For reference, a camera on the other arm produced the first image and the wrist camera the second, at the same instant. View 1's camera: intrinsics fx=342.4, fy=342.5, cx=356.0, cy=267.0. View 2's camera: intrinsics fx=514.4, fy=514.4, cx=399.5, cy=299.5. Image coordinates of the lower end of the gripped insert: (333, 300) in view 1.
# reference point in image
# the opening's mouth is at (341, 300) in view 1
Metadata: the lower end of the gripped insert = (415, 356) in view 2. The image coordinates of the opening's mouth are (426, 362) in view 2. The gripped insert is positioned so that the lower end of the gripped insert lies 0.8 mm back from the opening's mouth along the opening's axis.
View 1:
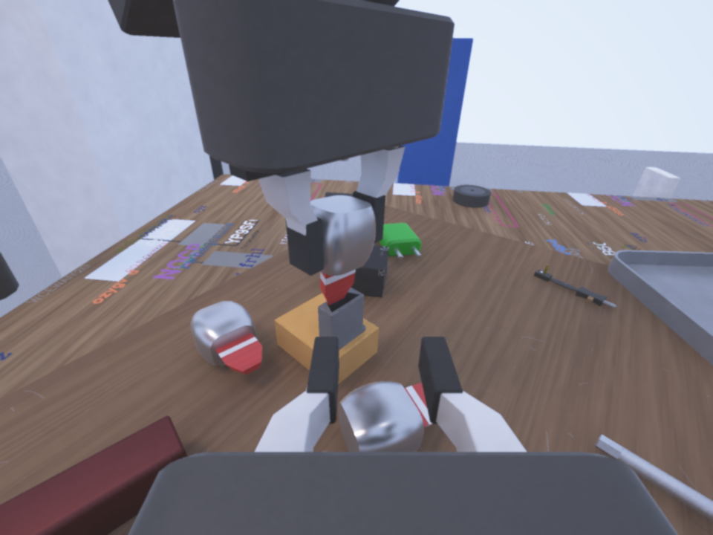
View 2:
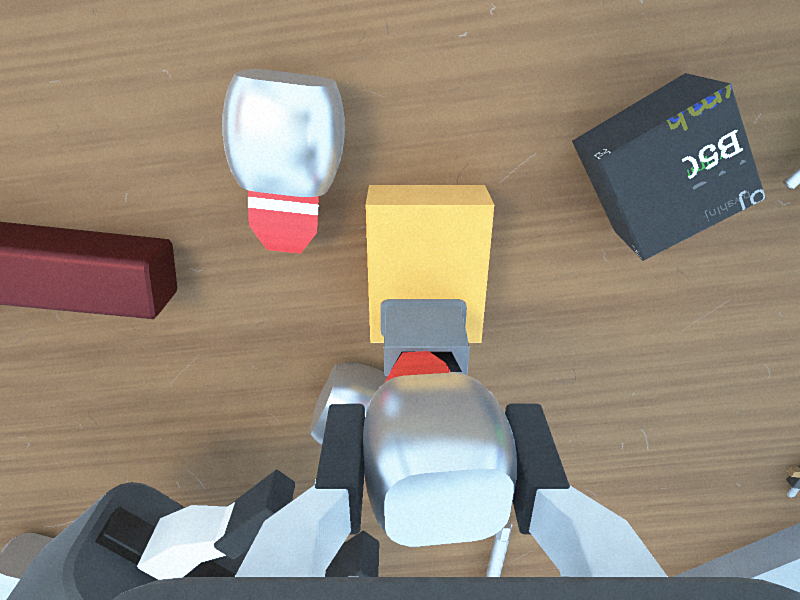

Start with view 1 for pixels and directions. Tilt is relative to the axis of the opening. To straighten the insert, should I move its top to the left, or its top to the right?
Top to the left

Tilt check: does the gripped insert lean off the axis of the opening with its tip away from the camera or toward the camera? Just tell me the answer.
toward

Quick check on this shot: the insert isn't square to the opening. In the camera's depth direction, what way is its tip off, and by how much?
Toward the camera, 4°

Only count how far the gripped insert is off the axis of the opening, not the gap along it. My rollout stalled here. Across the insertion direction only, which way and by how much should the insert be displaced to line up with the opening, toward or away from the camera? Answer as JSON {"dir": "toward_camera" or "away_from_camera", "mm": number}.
{"dir": "away_from_camera", "mm": 0.7}
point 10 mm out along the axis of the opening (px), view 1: (341, 286)
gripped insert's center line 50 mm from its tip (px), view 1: (339, 221)
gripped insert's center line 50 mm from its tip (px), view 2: (441, 475)
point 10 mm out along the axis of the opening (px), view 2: (427, 380)
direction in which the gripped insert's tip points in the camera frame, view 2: [-0.10, -0.49, 0.86]
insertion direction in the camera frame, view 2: [0.00, -0.49, 0.87]
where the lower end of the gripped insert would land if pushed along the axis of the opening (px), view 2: (415, 355)
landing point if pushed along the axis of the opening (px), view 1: (334, 301)

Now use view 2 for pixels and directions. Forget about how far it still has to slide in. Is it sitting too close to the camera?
Yes
